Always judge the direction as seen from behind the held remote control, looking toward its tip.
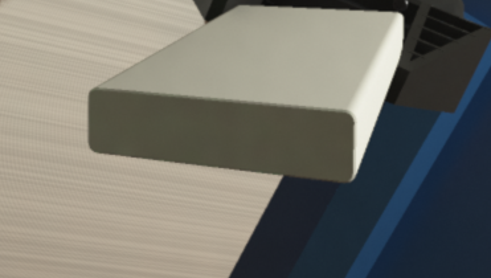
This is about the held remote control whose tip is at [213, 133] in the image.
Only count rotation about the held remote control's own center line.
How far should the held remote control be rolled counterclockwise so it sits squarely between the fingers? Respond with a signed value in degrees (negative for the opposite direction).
21

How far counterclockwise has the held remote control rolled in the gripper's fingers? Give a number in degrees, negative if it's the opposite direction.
-21
